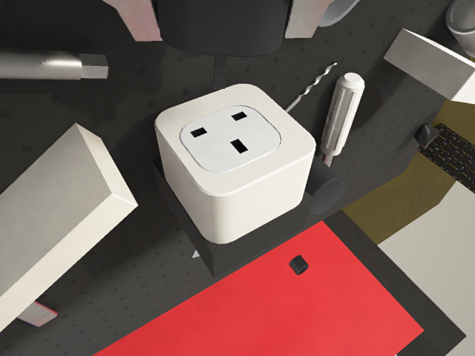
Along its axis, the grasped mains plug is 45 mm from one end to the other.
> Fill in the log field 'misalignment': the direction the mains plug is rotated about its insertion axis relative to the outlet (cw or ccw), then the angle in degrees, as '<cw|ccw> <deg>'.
cw 30

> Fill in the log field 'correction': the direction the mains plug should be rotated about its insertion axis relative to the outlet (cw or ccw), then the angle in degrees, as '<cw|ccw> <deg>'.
ccw 30

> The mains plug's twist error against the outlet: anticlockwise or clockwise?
The twist error is clockwise.

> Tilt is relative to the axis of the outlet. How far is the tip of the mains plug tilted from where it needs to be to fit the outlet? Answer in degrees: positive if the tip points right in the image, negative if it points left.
-4°

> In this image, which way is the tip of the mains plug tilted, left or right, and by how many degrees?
Left, 4 degrees

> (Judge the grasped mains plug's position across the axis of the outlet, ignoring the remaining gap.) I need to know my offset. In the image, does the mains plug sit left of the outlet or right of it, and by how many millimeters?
Left of it, 4.4 mm

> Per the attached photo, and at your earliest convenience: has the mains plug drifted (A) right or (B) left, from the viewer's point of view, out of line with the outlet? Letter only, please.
B
